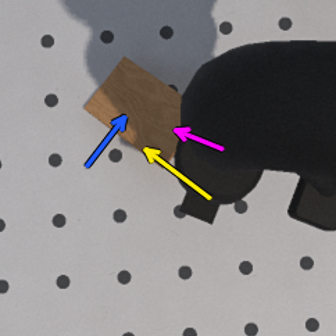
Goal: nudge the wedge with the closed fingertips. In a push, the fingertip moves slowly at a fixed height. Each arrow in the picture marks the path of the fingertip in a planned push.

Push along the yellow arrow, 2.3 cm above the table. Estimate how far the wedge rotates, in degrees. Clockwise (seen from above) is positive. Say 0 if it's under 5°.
26
